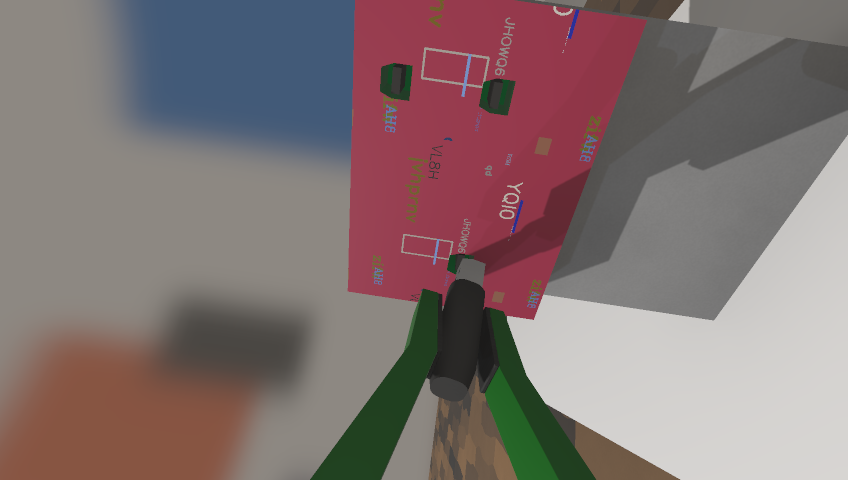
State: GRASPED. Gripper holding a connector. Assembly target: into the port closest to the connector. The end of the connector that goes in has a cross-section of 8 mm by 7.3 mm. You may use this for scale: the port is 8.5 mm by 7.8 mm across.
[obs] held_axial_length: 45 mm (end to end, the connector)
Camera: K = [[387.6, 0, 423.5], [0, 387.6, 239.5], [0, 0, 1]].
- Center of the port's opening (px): x=460, y=264
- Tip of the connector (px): x=470, y=268
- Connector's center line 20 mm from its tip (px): x=462, y=311
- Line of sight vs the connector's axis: 39°

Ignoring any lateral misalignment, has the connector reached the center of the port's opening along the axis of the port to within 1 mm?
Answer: Yes
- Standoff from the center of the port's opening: 0.0007 m
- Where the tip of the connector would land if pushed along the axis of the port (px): x=470, y=266

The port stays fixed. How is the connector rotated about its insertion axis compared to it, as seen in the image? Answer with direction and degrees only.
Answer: clockwise 10 degrees

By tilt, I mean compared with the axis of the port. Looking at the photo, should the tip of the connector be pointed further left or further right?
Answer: It should be pointed further left.

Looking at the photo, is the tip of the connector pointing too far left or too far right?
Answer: It's pointing too far right.

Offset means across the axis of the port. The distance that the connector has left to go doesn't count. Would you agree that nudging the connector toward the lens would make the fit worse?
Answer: No

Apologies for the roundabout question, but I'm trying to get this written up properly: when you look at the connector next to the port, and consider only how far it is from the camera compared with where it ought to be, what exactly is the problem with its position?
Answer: It's too far from the camera

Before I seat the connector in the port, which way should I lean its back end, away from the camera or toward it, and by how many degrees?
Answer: Toward the camera, by 2 degrees.

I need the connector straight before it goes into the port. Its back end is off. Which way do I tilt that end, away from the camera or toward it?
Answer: Toward the camera.
